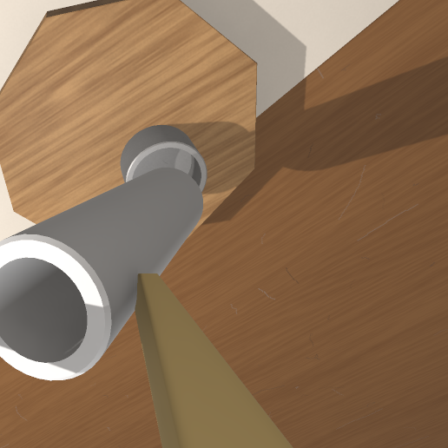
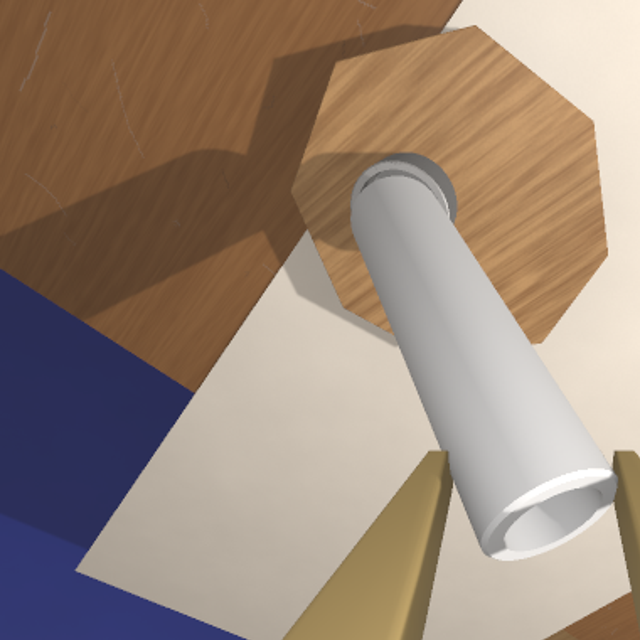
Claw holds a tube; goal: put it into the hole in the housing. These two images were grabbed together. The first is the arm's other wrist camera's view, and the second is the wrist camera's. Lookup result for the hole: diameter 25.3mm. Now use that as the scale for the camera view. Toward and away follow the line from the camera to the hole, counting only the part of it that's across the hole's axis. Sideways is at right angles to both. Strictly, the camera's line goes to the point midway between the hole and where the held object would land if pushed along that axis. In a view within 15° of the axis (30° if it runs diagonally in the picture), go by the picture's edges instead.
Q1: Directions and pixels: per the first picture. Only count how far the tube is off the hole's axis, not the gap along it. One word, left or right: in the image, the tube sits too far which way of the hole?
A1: left
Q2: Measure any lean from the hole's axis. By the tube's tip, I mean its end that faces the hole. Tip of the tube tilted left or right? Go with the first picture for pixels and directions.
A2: Right
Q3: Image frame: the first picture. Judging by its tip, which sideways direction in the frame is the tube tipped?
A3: Right
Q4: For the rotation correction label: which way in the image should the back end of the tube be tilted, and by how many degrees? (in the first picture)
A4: Right, 14°
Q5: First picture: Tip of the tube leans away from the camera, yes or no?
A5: Yes
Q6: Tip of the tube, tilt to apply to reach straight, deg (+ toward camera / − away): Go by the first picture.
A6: 26°
